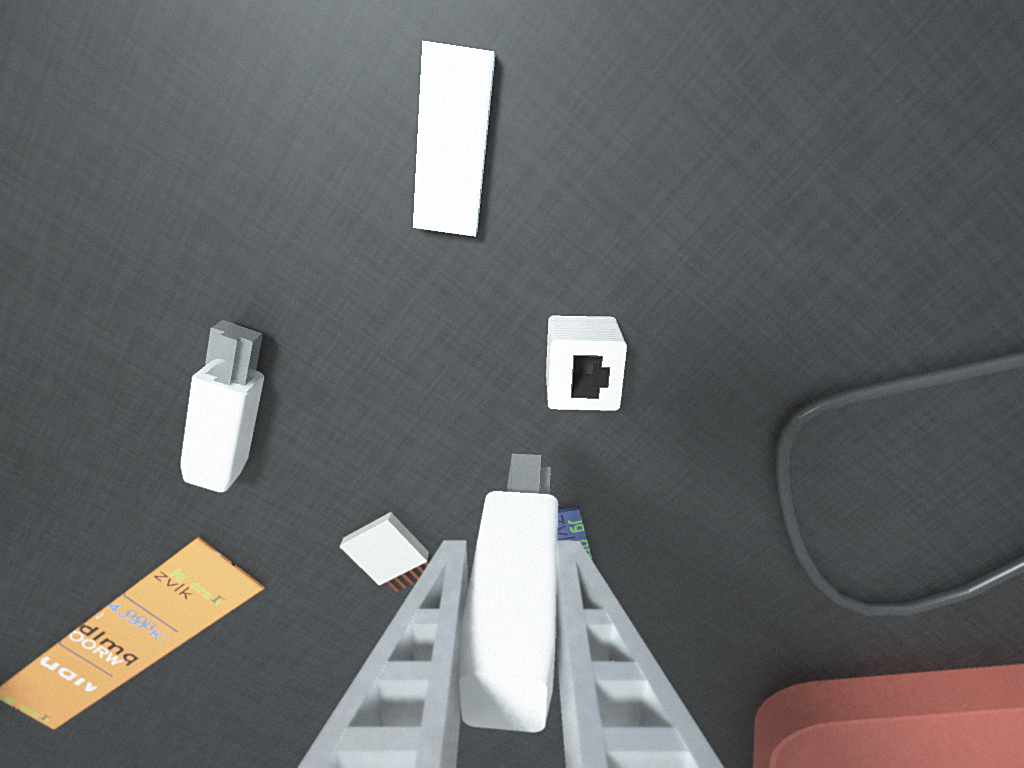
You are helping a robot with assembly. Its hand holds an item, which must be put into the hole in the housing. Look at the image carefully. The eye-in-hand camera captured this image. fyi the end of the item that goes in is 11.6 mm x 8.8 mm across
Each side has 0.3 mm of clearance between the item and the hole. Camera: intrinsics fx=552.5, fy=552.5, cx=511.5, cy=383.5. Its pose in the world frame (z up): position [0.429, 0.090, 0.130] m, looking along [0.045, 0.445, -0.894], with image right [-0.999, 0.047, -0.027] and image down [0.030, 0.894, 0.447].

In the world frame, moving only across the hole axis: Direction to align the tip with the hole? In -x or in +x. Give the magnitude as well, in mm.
16 mm -x

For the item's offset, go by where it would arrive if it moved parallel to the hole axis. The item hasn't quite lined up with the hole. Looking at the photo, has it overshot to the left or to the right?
It has overshot to the left.

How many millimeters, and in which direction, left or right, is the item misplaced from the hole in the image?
17 mm, left

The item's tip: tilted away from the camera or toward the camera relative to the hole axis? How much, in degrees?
3° toward

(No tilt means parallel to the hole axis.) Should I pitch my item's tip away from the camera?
Yes.

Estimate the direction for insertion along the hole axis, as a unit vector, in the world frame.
[0.00, 0.00, -1.00]

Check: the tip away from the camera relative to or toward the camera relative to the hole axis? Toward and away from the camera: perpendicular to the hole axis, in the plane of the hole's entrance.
away

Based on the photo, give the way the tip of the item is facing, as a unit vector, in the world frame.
[-0.06, -0.06, -1.00]

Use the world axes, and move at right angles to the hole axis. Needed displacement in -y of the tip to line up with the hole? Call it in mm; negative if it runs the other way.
11

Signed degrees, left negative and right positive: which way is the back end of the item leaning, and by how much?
-4°

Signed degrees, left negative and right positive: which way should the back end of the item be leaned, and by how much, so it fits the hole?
+4°

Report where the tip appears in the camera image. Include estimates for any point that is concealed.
(526, 473)

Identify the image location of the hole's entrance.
(586, 377)

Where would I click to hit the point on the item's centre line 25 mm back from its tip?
(517, 556)

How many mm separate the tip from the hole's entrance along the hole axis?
27 mm

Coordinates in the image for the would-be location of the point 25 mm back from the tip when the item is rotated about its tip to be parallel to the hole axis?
(525, 551)

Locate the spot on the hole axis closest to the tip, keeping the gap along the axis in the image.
(597, 429)

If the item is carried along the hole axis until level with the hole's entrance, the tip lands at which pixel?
(526, 416)
